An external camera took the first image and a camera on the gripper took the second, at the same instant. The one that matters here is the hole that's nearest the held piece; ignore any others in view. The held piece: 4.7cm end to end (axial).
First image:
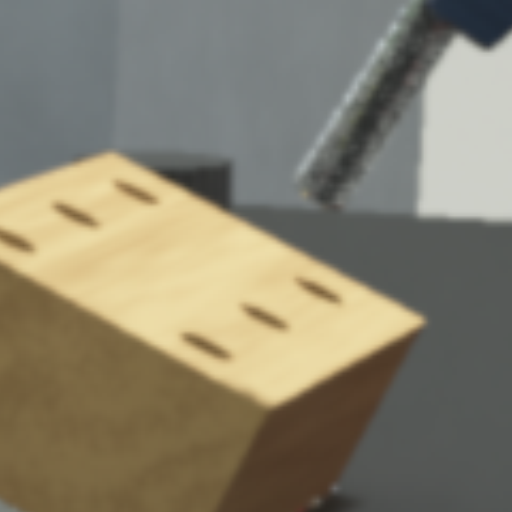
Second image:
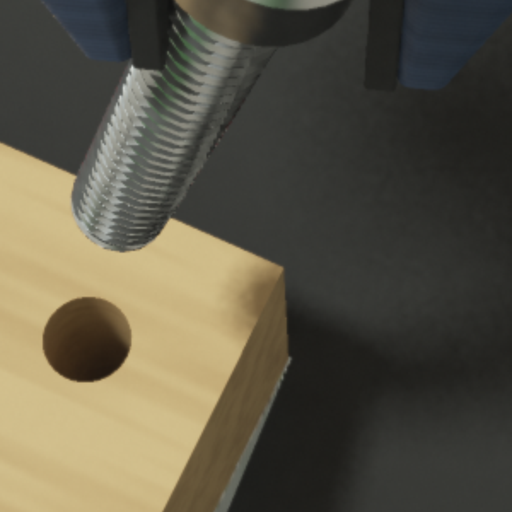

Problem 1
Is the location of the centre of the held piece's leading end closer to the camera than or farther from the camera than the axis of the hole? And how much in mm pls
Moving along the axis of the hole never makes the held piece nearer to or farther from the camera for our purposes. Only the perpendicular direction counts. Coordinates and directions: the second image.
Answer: Farther, 0.4 mm
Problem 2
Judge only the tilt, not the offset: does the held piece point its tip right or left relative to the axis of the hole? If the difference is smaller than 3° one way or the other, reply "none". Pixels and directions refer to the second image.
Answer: Left
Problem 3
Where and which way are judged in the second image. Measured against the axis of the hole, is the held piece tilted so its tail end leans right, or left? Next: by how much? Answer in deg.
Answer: Right, 16°
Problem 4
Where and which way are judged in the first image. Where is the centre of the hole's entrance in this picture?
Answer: x=206, y=346
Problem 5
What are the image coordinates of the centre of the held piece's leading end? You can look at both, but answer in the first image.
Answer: x=320, y=192
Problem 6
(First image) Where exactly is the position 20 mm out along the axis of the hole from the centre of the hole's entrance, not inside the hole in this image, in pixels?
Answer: x=272, y=220
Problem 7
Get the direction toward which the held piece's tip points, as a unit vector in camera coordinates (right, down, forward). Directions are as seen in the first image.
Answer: [-0.34, 0.69, 0.63]
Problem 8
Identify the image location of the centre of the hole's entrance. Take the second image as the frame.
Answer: x=87, y=339
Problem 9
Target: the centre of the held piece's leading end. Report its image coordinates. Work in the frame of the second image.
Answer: x=118, y=206
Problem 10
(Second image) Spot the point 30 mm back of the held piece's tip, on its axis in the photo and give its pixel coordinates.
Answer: x=209, y=37
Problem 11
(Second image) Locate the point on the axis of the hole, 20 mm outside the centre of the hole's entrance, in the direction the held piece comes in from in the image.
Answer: x=57, y=267
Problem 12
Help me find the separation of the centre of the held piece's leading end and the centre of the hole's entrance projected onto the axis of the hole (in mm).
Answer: 27.4 mm
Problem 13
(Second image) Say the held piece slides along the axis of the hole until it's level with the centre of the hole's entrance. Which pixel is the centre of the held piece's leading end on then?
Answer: x=149, y=313
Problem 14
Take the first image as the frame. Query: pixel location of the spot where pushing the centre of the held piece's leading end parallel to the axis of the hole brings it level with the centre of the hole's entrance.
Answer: x=228, y=366
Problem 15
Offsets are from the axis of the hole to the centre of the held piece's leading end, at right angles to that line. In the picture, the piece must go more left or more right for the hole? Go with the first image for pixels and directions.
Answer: More left
